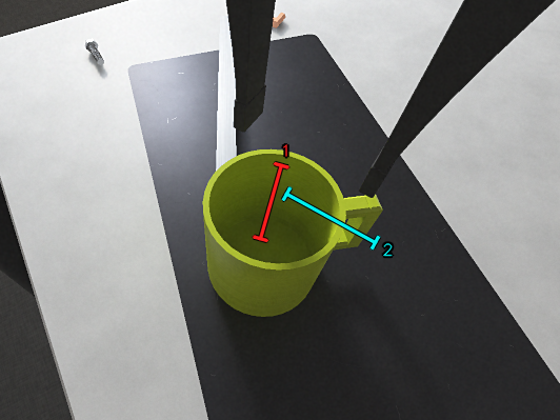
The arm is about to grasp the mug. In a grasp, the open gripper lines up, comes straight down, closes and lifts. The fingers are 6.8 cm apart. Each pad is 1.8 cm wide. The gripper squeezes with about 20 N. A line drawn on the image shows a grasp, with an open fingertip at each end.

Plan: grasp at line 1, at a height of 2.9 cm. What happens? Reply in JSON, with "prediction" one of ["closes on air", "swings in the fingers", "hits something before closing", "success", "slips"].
{"prediction": "success"}
